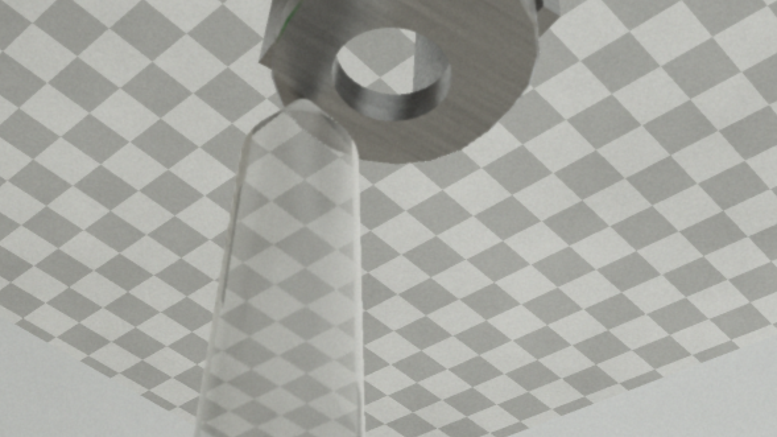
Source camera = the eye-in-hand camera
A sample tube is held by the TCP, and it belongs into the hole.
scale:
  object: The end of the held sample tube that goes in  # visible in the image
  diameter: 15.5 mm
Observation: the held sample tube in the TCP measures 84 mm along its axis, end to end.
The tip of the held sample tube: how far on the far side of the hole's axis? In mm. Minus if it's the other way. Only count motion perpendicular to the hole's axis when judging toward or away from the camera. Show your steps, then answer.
Leading end at [302, 111], hole at [391, 76]
Gap along the axis ≈ 2.1 mm
Pushed straight in, it lands at [304, 101]
Its miss has a component of 35.6 px further from the camera
Scale that way ≈ 5.45 px/mm
Offset = 35.6 / 5.45 = 6.5 mm
Answer: 6.5
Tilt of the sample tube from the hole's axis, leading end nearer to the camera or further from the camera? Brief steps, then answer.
If it were straight, the sample tube would be seen about 42° from end-on
It's seen about 29° from end-on
Its rear end leans 42 - 29 = 13° nearer to the camera, so its leading end points further from the camera
Answer: Further
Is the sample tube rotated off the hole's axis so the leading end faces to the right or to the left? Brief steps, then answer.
Leading end at [302, 111]
50 mm back along its center line: [285, 351]
If it were straight, that would be at [251, 420]
The difference has a component of 28.8 px to the right
At about 9.64 px/mm, that's 28.8 / 9.64 = 3.0 mm
Its rear end leans asin(3.0 / 50) = 3° that way, so its leading end points to the left
Answer: Left
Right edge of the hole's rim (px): [450, 83]
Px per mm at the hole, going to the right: 7.2
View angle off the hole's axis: 40 deg
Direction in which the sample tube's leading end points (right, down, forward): [0.00, -0.55, 0.83]
